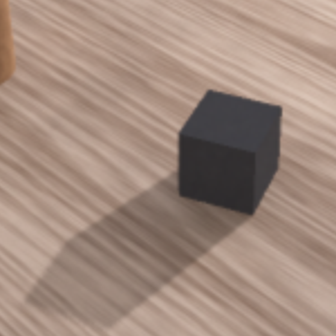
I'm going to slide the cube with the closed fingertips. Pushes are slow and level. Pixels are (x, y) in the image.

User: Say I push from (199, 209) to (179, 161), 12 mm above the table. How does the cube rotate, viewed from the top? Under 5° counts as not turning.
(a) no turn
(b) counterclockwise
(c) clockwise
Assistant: c

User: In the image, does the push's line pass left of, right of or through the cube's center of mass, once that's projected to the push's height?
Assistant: Left of it

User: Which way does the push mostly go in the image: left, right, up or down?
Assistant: up
